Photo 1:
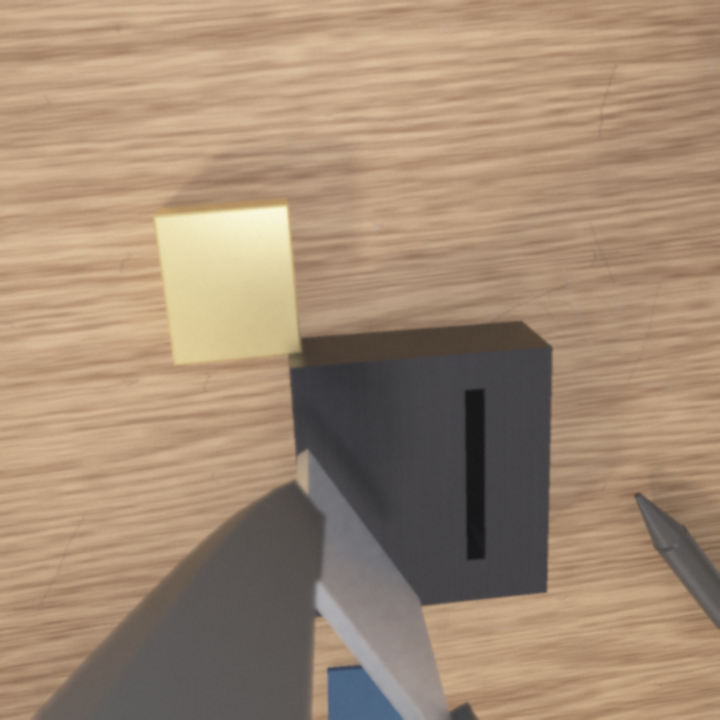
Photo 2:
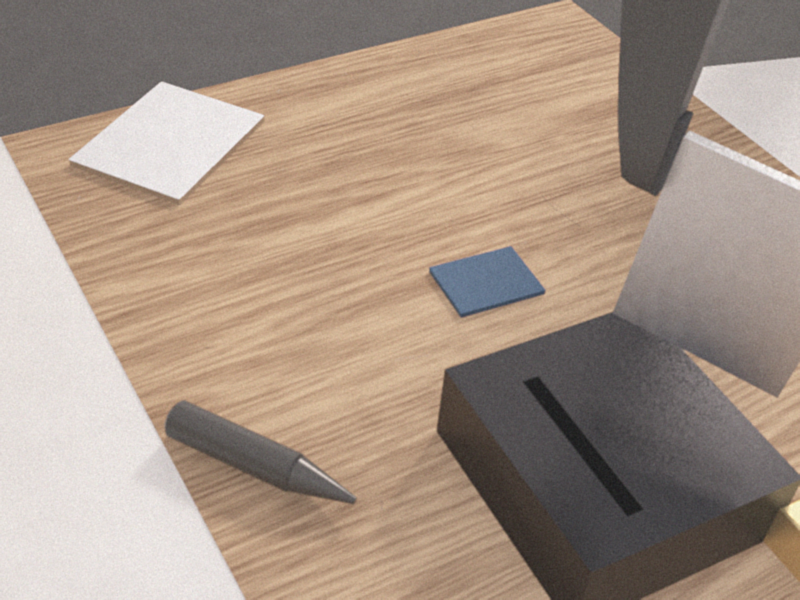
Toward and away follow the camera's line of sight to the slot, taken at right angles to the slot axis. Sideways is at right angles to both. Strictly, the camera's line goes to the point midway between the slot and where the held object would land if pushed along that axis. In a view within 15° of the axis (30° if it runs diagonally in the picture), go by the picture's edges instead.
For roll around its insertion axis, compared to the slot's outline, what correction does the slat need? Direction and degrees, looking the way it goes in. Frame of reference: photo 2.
Clockwise 31°
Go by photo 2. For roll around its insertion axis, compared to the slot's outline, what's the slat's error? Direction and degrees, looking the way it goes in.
Counterclockwise 31°
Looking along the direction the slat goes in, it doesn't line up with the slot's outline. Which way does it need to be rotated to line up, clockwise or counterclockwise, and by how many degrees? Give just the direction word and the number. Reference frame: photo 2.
clockwise 31
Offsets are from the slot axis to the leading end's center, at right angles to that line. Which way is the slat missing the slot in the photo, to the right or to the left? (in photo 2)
It's missing it to the right.
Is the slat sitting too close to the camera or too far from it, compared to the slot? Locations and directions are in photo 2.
Too far
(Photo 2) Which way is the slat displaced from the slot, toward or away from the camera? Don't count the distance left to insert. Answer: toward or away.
away
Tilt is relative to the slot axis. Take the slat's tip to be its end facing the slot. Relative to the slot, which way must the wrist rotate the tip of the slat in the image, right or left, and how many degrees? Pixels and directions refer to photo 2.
Right, 5 degrees
